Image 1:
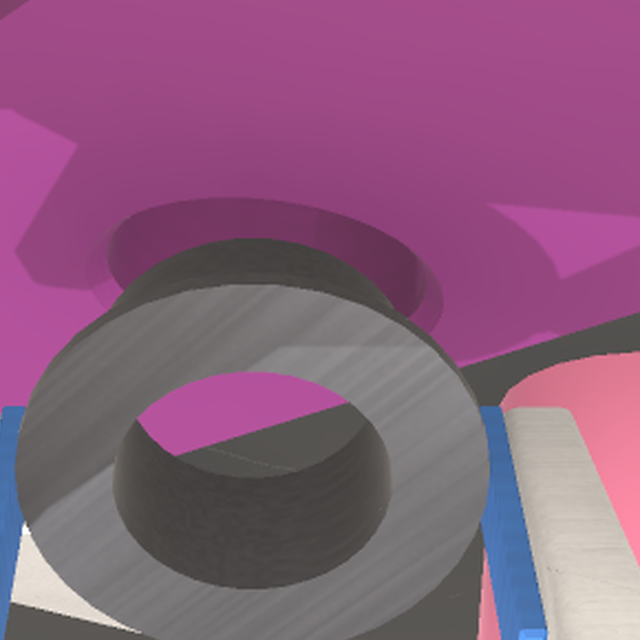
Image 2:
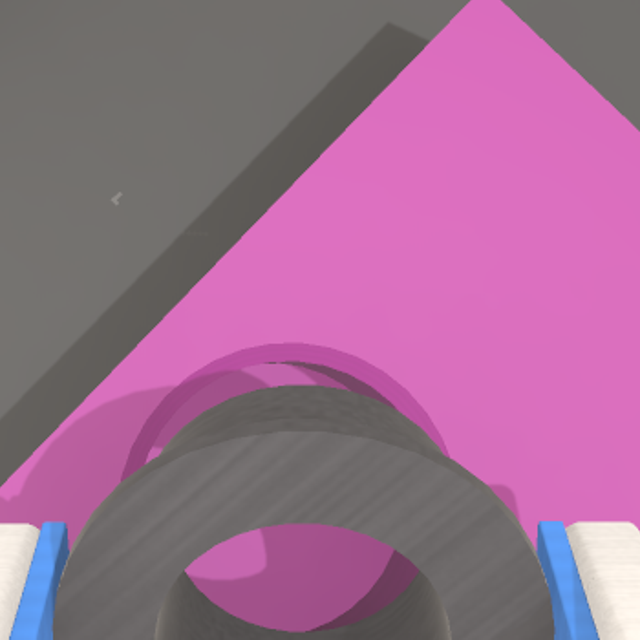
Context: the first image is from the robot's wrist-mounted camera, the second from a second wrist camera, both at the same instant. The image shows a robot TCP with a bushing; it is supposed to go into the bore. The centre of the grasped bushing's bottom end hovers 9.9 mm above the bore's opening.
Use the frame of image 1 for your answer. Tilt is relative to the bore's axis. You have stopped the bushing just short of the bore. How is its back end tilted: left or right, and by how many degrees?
Right, 4°
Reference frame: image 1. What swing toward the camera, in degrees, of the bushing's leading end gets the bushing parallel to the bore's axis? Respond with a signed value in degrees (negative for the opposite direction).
30
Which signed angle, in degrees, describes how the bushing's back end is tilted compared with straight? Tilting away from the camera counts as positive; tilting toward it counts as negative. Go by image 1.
-30°
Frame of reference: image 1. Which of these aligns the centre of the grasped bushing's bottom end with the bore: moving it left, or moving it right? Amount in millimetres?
0 mm
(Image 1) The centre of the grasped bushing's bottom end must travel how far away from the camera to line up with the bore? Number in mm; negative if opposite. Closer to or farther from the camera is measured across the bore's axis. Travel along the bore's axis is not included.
0
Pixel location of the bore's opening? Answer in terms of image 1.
(263, 293)
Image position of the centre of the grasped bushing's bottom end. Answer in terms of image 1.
(252, 377)
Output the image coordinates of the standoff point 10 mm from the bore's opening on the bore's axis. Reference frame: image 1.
(253, 379)
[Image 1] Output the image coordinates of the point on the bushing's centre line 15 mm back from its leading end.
(252, 468)
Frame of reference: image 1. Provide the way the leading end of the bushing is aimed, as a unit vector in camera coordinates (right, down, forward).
[0.00, -0.62, 0.79]
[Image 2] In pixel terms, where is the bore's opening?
(290, 517)
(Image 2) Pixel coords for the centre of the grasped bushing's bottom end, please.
(301, 527)
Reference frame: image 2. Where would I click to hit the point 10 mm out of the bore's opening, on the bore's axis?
(300, 527)
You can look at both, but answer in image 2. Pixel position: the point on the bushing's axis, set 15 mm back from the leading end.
(302, 626)
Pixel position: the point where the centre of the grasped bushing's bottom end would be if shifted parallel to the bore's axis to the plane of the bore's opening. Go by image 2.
(291, 517)
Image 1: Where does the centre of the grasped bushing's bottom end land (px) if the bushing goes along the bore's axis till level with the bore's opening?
(262, 293)
